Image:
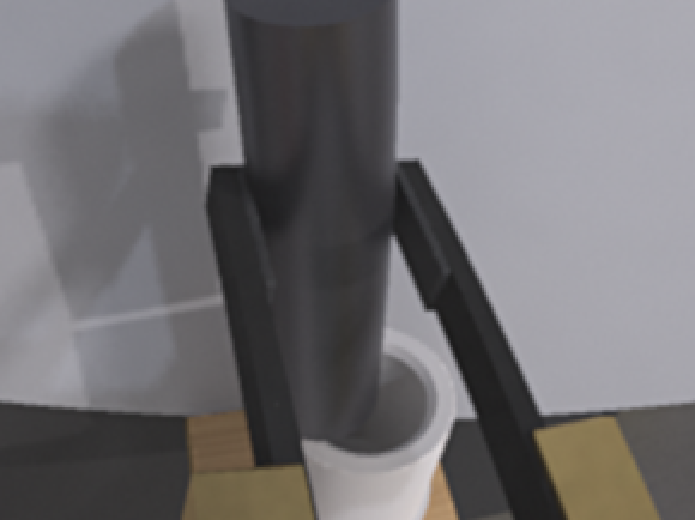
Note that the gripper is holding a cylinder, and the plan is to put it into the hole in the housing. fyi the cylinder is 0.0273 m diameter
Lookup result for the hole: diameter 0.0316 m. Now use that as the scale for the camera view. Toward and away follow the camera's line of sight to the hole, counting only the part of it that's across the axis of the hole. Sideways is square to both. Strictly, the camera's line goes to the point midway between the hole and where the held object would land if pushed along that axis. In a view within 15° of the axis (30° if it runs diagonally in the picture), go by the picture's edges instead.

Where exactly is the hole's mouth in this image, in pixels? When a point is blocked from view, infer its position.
[366, 395]
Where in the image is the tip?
[321, 393]
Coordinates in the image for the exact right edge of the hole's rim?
[429, 402]
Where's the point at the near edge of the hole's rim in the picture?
[358, 449]
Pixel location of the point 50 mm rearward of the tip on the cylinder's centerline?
[322, 251]
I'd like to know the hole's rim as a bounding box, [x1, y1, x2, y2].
[303, 345, 429, 450]
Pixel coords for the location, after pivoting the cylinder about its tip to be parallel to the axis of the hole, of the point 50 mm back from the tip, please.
[337, 248]
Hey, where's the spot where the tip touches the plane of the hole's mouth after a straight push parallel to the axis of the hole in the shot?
[320, 403]
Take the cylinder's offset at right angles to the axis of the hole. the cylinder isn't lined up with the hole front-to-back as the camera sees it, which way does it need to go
back, away from the camera
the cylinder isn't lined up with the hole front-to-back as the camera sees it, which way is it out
forward, toward the camera
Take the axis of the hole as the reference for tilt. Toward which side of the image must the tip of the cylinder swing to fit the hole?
Left
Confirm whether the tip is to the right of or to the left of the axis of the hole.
Left
